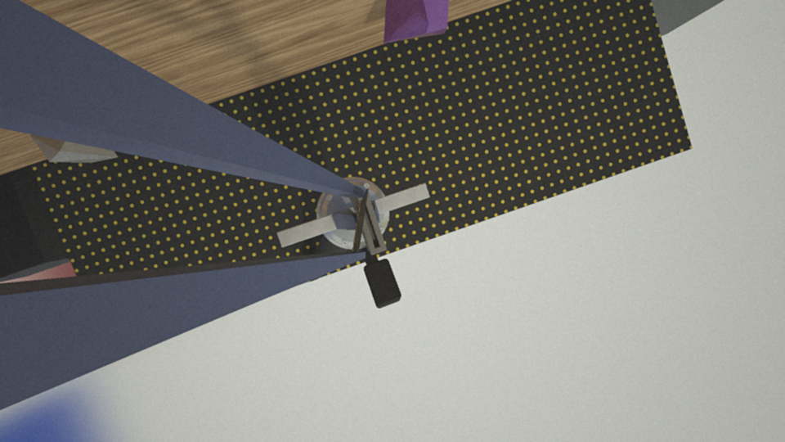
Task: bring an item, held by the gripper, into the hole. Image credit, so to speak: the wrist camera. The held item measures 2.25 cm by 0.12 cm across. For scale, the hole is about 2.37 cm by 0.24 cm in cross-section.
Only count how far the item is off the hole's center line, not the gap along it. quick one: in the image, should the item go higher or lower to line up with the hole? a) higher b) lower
a
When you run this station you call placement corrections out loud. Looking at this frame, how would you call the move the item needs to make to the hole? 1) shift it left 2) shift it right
2
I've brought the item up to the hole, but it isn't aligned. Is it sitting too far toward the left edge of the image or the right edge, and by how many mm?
The left edge, 6.0 mm
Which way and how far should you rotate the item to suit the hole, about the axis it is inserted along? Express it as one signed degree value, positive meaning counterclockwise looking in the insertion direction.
+28°
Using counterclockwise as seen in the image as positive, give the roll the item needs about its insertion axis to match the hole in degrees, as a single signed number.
28
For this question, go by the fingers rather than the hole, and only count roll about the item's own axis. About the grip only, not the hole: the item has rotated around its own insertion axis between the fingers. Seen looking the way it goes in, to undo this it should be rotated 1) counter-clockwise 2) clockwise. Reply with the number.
1
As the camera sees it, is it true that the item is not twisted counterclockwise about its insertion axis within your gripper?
Yes
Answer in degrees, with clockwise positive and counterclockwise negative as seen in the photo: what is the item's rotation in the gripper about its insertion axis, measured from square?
+8°
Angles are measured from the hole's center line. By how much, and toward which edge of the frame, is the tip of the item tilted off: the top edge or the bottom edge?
9° toward the bottom edge
